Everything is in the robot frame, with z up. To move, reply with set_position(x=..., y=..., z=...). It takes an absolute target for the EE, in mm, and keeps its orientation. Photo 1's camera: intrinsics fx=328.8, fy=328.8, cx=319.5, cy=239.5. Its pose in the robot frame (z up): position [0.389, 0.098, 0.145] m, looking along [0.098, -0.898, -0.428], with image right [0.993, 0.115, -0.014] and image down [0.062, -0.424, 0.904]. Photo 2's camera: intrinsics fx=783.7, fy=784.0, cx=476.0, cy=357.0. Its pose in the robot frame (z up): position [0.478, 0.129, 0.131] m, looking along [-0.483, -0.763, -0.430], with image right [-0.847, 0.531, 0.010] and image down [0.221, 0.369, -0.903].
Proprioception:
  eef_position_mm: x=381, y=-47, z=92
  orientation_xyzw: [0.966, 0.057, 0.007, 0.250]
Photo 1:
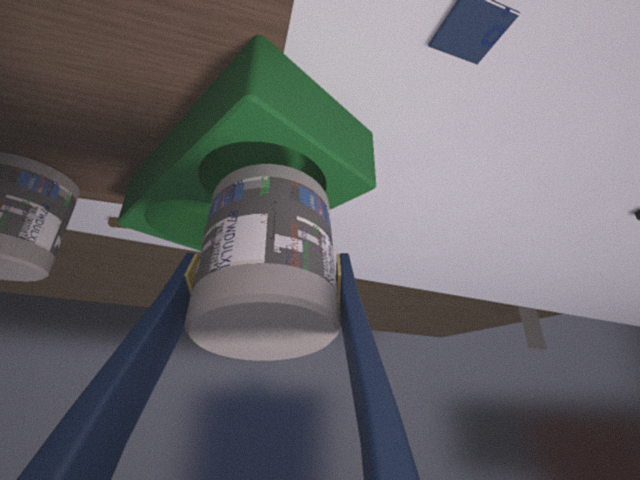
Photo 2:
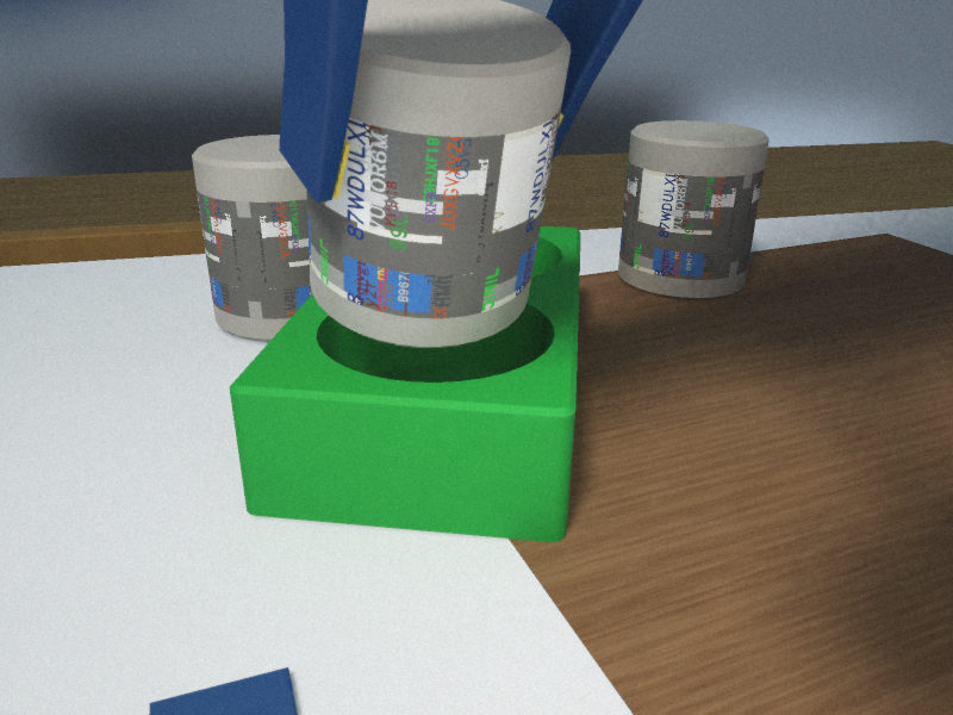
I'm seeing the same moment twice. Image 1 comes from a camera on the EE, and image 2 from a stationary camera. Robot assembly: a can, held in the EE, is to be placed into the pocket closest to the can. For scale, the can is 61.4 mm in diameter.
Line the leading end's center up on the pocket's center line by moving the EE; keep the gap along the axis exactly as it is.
set_position(x=376, y=-48, z=92)
